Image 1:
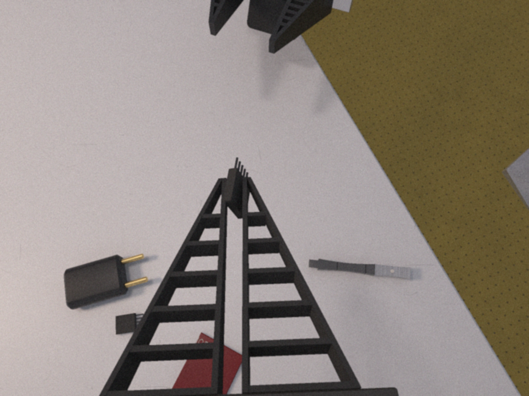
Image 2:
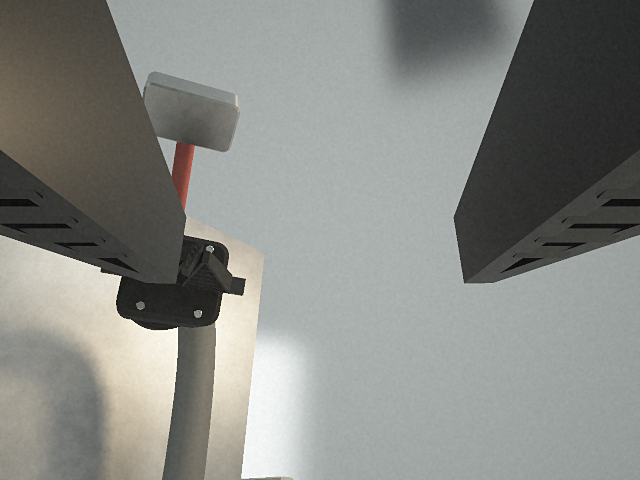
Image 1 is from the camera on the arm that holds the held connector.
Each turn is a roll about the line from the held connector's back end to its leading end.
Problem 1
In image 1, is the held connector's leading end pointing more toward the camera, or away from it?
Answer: away
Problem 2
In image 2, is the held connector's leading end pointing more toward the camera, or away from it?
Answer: toward
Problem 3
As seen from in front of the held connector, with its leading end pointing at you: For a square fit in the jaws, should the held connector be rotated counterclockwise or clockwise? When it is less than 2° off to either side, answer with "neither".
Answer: counterclockwise
